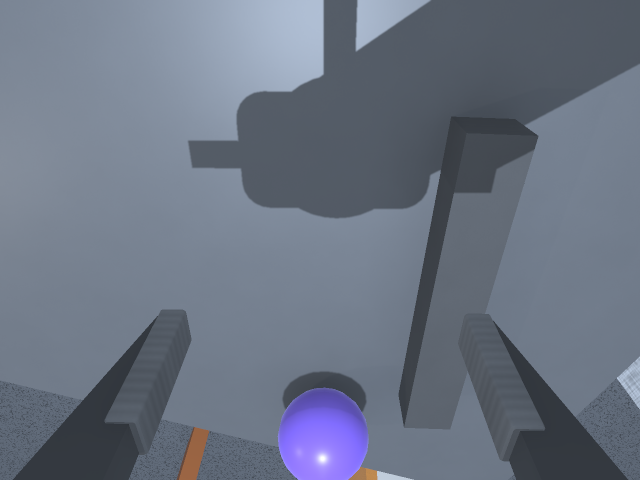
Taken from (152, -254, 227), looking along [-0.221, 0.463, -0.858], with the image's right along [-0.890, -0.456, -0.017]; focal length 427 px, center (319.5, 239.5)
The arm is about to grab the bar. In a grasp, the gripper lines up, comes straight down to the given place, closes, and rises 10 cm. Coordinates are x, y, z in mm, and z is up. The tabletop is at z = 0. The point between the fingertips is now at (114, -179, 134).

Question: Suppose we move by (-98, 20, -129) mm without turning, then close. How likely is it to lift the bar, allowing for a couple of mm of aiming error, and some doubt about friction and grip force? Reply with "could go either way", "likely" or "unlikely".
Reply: likely
